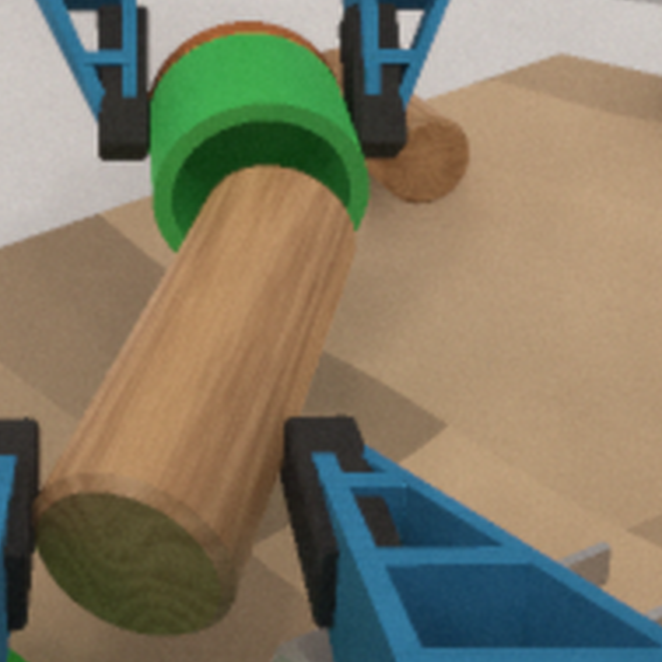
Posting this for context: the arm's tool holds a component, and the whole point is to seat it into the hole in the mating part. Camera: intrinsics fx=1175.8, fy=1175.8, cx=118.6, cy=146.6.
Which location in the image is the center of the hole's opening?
(260, 197)
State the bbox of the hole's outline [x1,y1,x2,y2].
[172, 121, 350, 268]
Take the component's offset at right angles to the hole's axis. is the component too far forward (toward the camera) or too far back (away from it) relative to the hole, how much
too far back, 1.7 mm
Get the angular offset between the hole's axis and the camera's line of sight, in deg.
34
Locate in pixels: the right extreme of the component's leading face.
(347, 228)
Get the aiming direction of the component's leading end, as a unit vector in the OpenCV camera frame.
[0.35, -0.48, 0.81]
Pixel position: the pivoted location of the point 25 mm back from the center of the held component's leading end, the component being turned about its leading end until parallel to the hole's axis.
(301, 326)
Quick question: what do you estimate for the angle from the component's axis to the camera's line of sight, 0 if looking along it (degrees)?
36
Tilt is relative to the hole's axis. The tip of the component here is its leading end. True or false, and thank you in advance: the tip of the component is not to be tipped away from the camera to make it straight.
True
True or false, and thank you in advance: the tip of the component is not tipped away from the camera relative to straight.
False
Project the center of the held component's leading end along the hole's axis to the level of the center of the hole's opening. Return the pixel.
(274, 203)
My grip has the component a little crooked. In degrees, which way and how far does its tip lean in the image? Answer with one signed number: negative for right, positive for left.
-20°
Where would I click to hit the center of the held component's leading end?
(280, 229)
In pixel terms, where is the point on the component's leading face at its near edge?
(270, 169)
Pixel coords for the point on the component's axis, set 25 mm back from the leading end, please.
(239, 317)
